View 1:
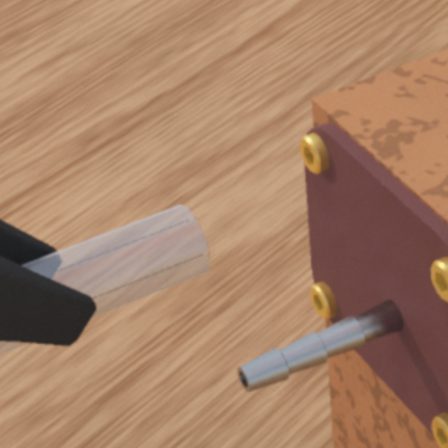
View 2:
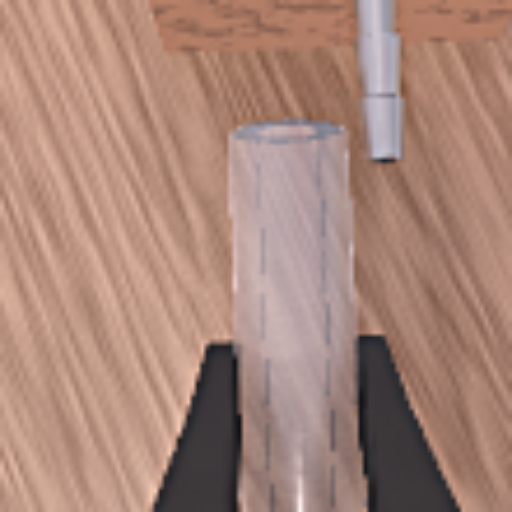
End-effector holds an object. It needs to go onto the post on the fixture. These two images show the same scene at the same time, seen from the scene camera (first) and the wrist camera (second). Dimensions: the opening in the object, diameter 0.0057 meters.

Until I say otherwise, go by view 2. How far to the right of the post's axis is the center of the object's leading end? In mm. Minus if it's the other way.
-9
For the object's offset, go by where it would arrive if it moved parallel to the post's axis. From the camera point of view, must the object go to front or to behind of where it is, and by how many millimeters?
To behind, 22 mm
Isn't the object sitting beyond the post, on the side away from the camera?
No
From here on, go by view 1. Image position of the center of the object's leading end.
[194, 238]
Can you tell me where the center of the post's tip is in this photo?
[243, 379]
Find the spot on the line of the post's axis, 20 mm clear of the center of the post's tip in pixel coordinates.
[126, 429]
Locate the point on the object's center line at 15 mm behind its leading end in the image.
[103, 273]
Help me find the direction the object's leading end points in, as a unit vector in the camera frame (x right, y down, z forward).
[0.88, -0.34, 0.34]
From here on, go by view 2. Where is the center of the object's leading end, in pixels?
[287, 131]
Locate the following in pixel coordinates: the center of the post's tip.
[384, 160]
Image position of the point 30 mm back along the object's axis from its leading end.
[301, 458]
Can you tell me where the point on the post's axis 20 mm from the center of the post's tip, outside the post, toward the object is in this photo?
[394, 348]
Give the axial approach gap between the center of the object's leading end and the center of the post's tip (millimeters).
1 mm
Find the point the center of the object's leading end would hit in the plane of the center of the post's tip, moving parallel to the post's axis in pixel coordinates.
[287, 120]
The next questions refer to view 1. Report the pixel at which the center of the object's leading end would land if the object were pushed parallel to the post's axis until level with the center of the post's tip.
[200, 235]
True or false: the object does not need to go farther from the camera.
False
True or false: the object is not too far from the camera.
True
